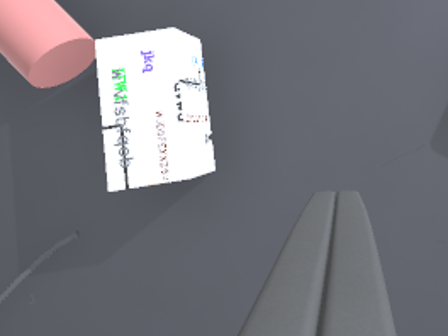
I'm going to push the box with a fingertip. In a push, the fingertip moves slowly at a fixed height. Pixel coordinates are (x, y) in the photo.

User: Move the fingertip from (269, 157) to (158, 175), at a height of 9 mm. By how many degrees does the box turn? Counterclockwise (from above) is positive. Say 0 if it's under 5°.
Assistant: -36
